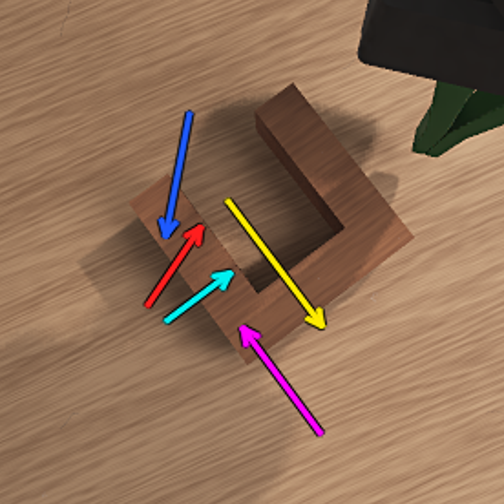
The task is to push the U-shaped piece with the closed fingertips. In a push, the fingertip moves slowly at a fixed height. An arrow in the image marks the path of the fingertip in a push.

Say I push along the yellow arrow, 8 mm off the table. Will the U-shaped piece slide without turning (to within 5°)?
No.
